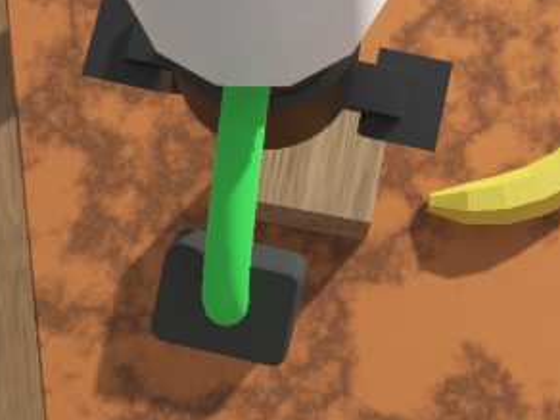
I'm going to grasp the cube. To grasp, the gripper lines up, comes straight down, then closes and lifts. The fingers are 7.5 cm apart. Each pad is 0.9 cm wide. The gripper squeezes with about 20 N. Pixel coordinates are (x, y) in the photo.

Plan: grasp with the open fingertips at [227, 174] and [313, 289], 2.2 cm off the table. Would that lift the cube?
No.
